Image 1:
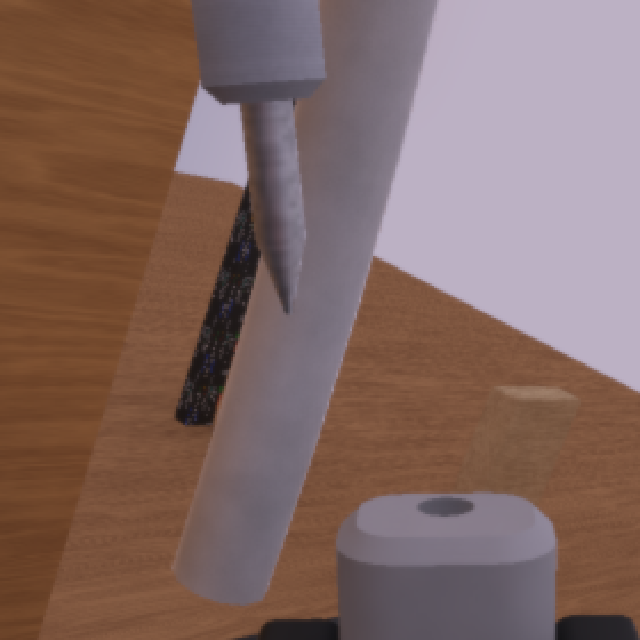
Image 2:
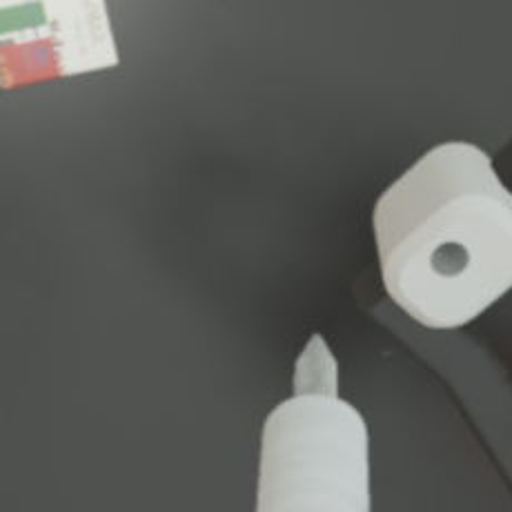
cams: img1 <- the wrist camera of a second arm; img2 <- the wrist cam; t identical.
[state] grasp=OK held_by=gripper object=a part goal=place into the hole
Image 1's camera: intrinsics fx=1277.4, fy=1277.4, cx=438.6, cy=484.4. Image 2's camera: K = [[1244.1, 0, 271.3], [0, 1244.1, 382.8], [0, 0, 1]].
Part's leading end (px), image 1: [289, 313]
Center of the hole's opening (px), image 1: [445, 506]
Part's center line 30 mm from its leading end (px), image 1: [260, 45]
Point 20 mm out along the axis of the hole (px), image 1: [443, 330]
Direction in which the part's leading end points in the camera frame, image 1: [0.07, 0.95, 0.30]
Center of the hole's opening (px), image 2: [449, 259]
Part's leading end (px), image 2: [316, 336]
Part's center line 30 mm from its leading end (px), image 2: [314, 454]
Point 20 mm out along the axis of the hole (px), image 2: [466, 317]
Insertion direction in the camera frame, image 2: [0.00, -0.52, 0.85]
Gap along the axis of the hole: 19.7 mm
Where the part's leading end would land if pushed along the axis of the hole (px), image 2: [312, 278]
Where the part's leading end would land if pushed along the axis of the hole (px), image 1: [297, 472]

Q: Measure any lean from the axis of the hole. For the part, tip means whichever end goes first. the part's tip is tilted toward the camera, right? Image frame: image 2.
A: yes

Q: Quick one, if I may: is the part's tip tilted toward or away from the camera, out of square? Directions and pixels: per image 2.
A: Toward

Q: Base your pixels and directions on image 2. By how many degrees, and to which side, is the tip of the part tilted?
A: 3° to the right

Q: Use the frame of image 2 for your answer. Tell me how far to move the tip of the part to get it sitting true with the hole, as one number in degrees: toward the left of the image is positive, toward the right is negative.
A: 3°
